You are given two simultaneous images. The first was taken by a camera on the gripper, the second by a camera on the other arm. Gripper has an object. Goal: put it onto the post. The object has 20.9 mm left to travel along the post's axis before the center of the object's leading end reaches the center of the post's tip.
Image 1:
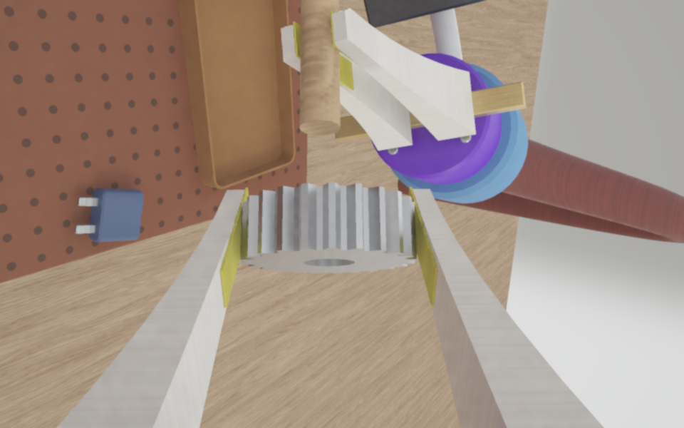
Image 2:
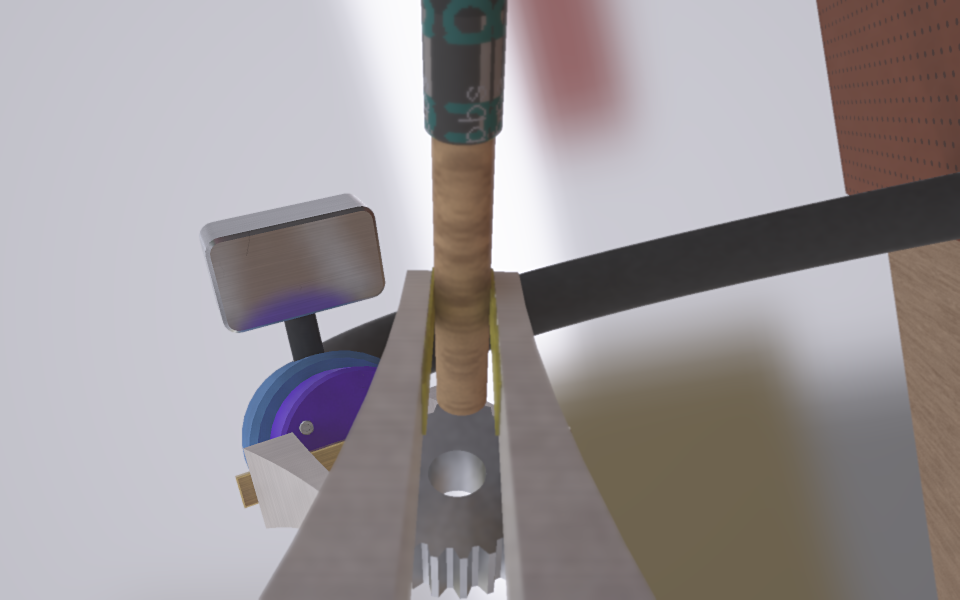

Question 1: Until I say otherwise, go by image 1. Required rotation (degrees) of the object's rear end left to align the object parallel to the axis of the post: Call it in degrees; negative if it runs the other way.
0.0
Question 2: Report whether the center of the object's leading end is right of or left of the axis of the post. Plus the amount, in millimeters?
2 mm right
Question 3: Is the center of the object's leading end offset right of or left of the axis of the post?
right
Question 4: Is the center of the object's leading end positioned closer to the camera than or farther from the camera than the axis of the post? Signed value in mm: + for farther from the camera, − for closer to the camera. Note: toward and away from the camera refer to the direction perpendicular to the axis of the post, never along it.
+2
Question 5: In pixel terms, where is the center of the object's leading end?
x=328, y=206
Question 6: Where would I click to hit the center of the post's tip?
x=320, y=128
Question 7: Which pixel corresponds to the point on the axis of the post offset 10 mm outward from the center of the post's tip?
x=320, y=164
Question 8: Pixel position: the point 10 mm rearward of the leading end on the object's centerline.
x=328, y=244
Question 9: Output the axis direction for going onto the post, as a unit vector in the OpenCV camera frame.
[-0.01, -0.97, 0.23]
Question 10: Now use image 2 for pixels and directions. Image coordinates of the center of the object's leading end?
x=457, y=472
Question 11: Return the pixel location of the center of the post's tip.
x=461, y=397
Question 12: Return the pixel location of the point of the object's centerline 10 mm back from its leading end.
x=457, y=500
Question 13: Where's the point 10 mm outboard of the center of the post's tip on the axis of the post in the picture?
x=461, y=429
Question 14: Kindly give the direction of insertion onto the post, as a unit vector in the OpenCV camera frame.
[0.02, -0.79, -0.61]
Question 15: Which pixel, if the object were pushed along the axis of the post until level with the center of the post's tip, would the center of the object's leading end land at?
x=457, y=407
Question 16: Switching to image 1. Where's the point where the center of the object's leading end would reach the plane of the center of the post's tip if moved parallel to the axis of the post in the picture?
x=328, y=131
